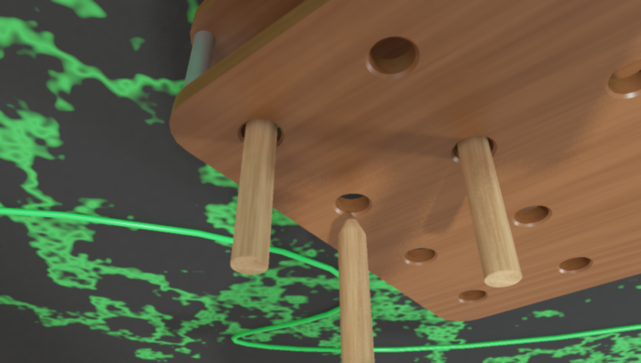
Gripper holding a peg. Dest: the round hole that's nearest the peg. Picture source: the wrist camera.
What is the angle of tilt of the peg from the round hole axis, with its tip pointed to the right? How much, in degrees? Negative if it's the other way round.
0

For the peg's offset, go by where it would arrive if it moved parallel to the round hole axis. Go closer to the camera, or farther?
Farther.

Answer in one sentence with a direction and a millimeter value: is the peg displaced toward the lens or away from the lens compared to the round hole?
It is displaced 1.0 mm toward the lens.

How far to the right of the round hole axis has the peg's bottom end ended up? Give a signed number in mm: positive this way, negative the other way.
-0.5
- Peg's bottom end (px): [351, 222]
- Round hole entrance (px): [352, 205]
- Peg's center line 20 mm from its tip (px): [354, 298]
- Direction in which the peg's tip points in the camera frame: [-0.01, -0.79, 0.62]
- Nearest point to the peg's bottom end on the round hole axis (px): [353, 224]
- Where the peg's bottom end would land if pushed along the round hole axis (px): [350, 202]
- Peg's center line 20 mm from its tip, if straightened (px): [354, 298]
